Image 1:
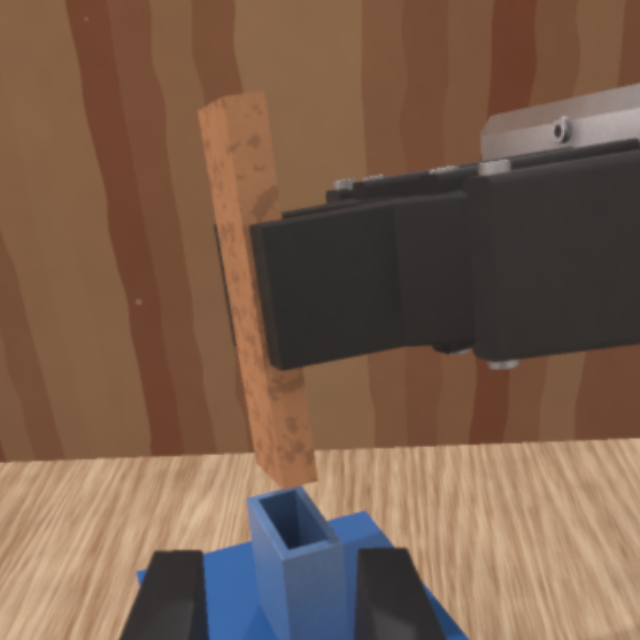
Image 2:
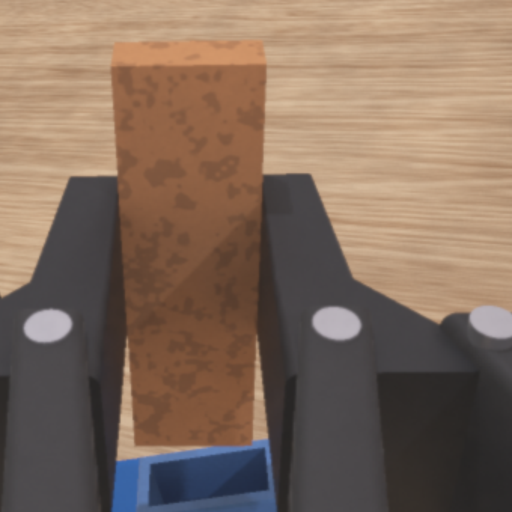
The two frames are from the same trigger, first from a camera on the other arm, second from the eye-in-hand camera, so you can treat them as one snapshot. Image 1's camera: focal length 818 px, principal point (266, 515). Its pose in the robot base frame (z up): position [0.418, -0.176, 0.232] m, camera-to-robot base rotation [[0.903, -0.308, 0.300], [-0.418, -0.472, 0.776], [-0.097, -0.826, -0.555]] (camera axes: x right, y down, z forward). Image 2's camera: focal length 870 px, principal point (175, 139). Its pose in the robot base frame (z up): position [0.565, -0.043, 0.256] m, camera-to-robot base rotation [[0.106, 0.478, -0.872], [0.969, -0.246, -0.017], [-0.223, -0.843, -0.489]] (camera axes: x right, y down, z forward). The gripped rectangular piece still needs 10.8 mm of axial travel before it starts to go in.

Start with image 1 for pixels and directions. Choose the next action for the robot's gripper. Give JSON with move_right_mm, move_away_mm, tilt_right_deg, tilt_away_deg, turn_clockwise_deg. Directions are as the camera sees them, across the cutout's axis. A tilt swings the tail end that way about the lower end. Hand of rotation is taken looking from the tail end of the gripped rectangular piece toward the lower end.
{"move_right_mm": 0.3, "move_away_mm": 0.1, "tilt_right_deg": 3, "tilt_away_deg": -11, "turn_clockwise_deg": 0}
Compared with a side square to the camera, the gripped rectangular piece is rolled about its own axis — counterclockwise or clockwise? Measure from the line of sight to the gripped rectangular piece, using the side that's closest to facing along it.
counterclockwise
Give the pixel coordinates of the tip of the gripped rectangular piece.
(285, 471)
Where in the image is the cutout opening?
(292, 518)
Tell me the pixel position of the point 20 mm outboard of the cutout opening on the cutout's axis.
(283, 428)
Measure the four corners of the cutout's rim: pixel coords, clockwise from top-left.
(257, 499), (295, 489), (329, 539), (288, 550)
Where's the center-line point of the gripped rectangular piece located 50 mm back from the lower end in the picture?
(242, 189)
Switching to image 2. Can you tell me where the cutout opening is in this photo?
(207, 476)
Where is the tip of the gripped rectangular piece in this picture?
(193, 428)
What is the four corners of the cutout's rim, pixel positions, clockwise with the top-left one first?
(149, 463), (265, 447), (269, 490), (147, 506)
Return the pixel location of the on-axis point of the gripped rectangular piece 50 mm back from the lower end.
(189, 150)
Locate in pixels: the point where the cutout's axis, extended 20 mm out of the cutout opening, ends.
(179, 388)
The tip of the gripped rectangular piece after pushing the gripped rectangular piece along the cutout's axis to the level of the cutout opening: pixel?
(207, 474)
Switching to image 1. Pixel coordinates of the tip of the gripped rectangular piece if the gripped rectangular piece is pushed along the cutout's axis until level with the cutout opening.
(290, 518)
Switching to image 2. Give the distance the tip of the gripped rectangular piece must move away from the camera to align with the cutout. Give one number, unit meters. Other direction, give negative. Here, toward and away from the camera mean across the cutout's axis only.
0.000
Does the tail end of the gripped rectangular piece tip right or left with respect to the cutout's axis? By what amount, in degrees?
right, 11°
